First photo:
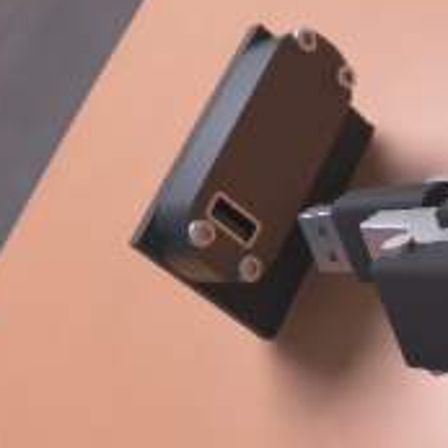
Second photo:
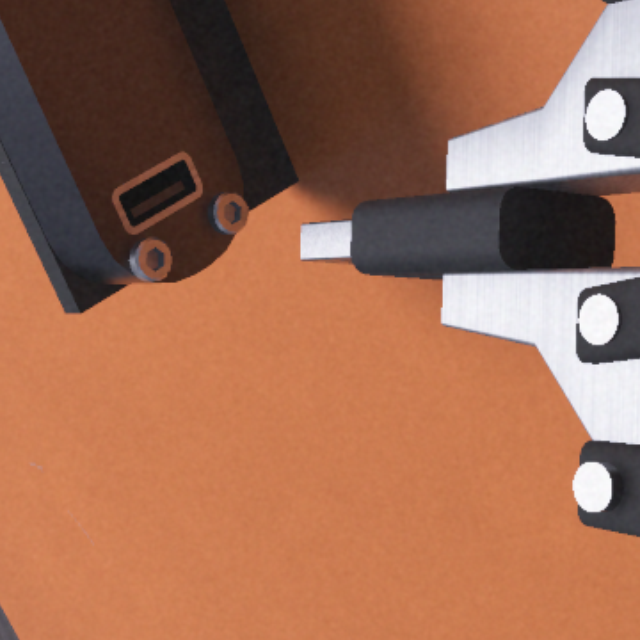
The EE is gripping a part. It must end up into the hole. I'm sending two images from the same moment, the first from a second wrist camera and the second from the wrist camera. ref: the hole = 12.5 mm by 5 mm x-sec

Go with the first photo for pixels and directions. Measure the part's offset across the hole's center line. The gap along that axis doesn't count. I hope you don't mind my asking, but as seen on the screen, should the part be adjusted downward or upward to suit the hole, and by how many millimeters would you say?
Upward, 5.4 mm
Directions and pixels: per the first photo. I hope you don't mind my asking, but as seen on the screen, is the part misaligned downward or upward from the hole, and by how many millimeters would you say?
Downward, 5.4 mm
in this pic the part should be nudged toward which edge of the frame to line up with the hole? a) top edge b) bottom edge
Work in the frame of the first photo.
a
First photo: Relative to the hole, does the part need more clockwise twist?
No.
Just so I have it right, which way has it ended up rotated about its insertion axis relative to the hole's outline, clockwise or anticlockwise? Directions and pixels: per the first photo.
Clockwise
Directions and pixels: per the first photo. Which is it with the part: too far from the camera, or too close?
Too close to the camera, 7.2 mm.
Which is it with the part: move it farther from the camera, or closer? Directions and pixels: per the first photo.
Move it farther from the camera, 7.2 mm.
